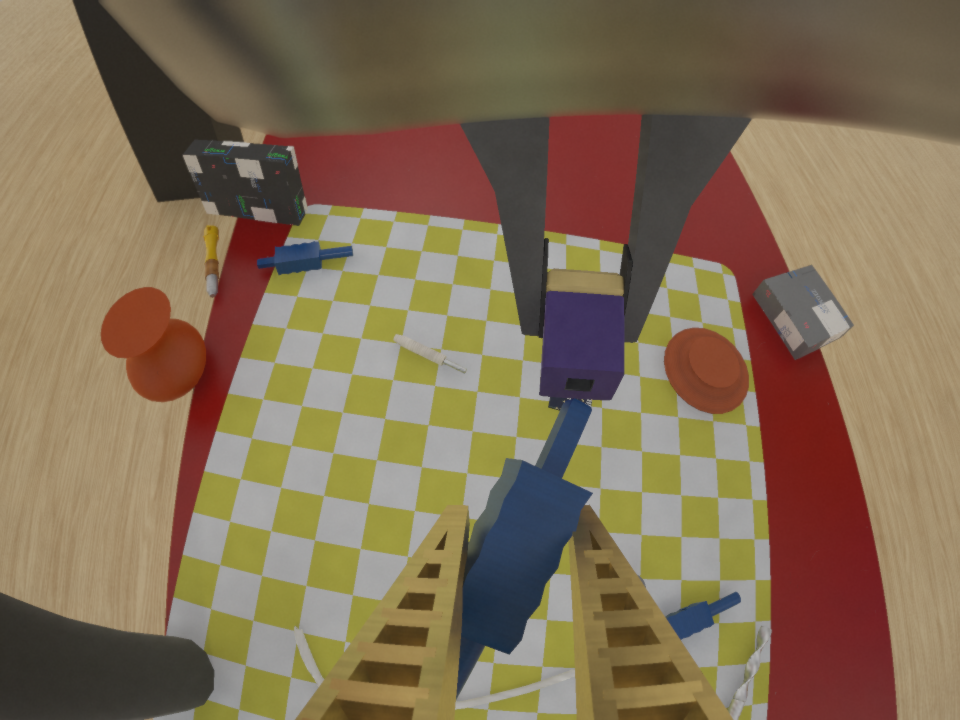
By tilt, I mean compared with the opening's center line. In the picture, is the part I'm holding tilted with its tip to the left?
No
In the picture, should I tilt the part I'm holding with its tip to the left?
Yes
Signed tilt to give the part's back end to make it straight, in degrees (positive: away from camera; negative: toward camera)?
-5°
